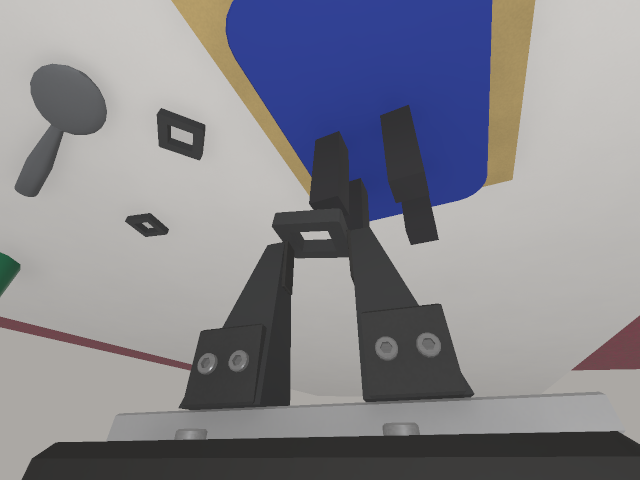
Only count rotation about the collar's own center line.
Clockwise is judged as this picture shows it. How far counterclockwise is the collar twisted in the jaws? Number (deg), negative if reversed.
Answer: 0
